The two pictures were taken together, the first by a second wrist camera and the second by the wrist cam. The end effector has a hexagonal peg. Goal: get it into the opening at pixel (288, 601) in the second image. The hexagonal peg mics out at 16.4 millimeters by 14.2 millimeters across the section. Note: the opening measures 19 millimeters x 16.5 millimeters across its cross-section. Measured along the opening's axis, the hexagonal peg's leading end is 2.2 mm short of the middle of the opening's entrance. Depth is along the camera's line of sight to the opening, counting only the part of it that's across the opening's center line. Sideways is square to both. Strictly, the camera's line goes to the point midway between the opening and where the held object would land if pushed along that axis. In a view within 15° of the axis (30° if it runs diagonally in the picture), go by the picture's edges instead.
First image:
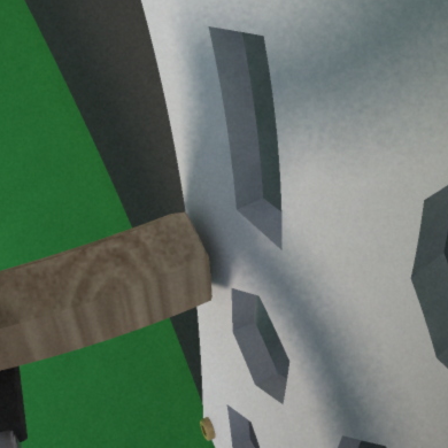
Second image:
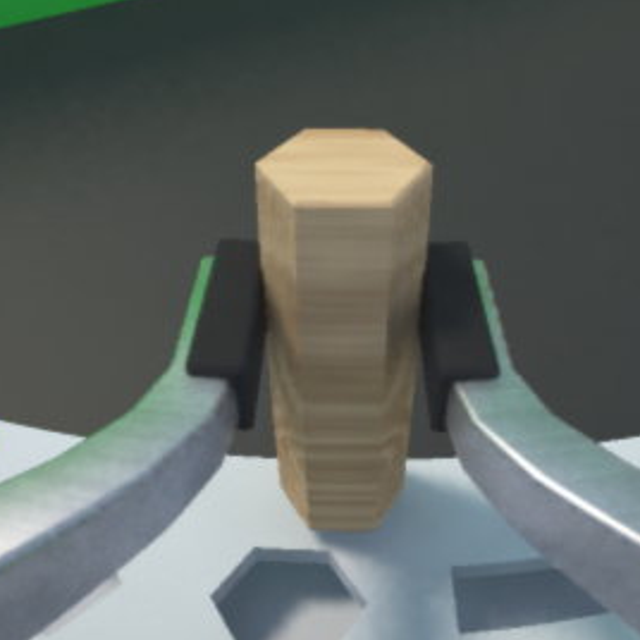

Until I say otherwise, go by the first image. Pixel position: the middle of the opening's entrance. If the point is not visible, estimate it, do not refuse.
x=257, y=344
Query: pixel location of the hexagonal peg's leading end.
x=192, y=254
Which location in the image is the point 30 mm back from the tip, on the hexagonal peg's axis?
x=8, y=316
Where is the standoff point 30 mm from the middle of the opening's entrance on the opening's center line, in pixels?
x=47, y=422
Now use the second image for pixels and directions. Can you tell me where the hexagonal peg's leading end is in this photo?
x=341, y=490
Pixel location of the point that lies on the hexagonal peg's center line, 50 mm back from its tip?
x=343, y=190
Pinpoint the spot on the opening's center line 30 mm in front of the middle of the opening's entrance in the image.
x=271, y=478
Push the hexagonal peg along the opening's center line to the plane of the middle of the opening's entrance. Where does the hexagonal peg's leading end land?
x=341, y=498
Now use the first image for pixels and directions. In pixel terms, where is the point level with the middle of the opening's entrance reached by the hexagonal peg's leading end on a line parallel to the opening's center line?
x=205, y=249
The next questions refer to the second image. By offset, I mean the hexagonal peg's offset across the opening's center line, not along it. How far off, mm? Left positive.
-7.5 mm
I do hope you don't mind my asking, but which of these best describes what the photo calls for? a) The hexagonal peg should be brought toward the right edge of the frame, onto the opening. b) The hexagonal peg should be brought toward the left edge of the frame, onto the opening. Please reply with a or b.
b
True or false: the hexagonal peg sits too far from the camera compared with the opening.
True
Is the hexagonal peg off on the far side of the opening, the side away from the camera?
Yes
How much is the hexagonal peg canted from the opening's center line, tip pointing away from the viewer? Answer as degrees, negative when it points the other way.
0
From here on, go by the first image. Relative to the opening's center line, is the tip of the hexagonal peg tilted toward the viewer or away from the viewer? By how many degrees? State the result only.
0°
